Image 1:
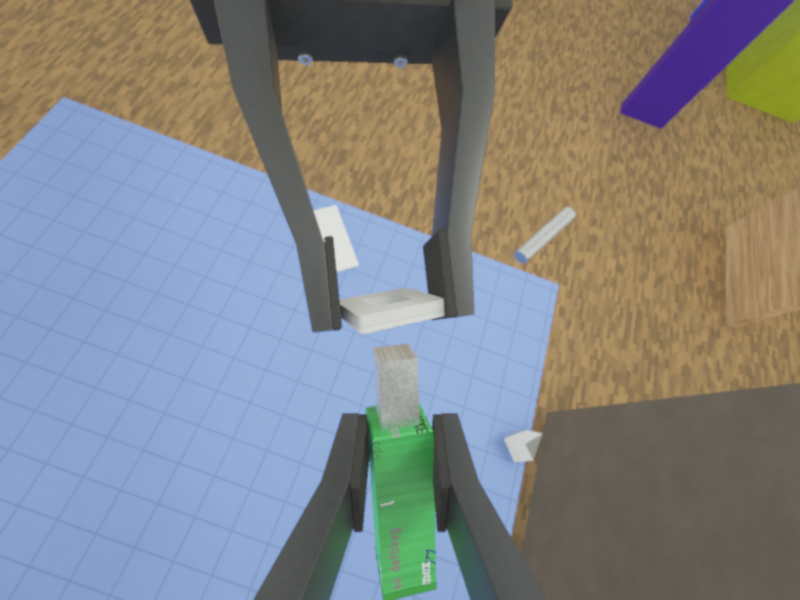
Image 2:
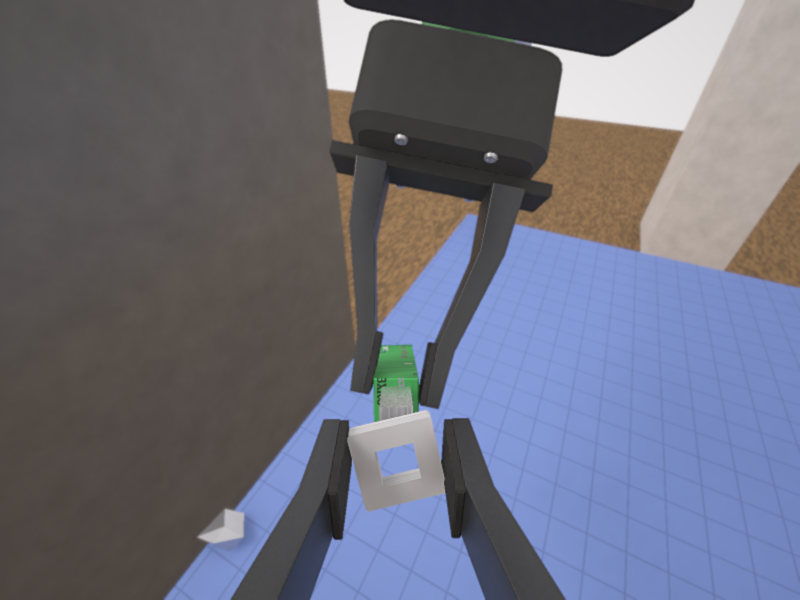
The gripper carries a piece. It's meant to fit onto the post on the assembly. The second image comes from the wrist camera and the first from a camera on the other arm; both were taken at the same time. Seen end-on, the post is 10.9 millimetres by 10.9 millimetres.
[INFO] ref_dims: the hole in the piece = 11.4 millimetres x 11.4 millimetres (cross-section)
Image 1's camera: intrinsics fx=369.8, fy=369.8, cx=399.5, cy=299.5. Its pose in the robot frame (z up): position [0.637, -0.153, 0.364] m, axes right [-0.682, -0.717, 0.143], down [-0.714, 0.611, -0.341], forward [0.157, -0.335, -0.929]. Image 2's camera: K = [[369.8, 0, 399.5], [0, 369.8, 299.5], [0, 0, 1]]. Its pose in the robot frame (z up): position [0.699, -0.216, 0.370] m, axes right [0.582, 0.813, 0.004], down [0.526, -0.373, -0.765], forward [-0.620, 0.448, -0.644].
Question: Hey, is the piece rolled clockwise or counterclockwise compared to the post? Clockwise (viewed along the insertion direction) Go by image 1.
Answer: counterclockwise
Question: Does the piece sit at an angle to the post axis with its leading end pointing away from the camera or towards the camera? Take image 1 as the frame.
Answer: towards
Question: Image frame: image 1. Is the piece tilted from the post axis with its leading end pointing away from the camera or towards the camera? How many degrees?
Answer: towards, 3 degrees
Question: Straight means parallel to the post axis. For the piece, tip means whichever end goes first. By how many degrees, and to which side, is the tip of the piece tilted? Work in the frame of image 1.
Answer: 3° to the right
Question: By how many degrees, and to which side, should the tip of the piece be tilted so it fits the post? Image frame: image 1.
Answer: 3° to the left
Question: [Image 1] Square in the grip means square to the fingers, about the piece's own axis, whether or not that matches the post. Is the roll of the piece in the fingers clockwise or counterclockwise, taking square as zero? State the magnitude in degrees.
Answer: counterclockwise, 12 degrees
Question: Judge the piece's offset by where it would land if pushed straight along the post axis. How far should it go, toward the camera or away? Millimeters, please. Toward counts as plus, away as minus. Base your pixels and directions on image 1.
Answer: +6 mm
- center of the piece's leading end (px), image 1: (388, 315)
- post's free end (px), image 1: (394, 352)
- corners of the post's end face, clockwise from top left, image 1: (372, 347), (408, 343), (417, 358), (378, 363)
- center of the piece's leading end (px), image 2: (397, 455)
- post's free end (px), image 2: (396, 423)
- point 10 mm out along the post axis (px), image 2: (396, 438)
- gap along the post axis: 9 mm
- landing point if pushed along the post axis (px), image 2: (397, 441)
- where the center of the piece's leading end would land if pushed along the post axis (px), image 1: (389, 344)
